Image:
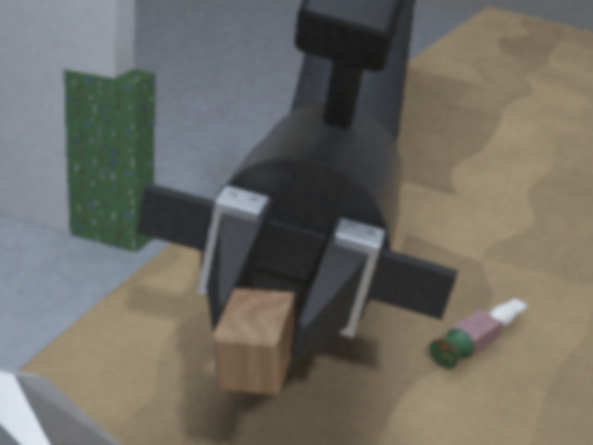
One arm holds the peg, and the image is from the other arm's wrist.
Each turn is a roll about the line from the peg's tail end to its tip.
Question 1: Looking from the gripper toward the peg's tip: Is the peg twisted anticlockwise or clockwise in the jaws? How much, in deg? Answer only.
clockwise, 12°

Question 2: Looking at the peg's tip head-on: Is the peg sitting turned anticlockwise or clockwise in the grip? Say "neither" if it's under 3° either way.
anticlockwise

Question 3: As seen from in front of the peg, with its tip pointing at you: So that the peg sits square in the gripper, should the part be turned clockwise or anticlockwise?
clockwise
